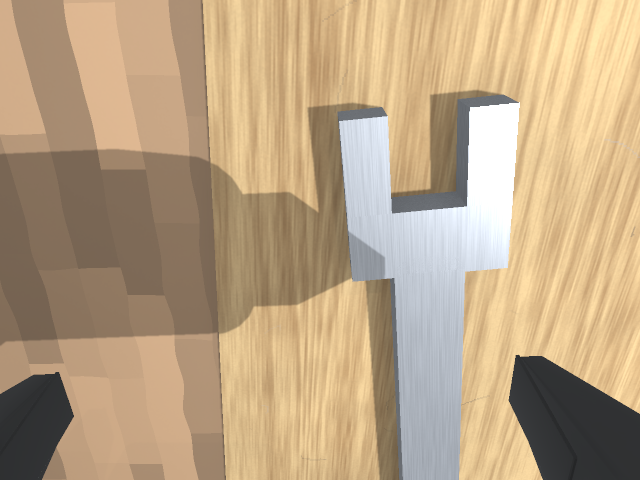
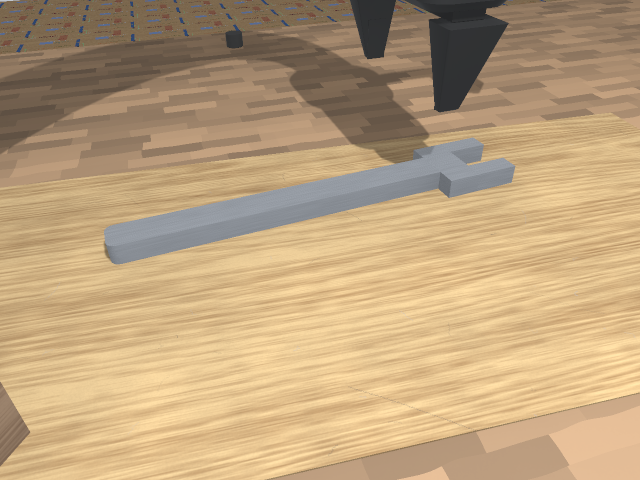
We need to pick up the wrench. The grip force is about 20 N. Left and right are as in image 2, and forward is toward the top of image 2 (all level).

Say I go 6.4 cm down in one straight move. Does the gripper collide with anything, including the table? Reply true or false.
true
